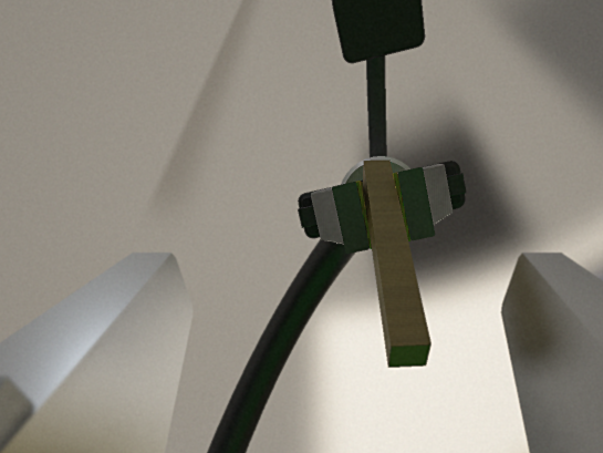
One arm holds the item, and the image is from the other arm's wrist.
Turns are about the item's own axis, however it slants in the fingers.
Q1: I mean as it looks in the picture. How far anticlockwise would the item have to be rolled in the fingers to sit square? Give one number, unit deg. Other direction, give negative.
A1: 12
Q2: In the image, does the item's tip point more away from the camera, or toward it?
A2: toward
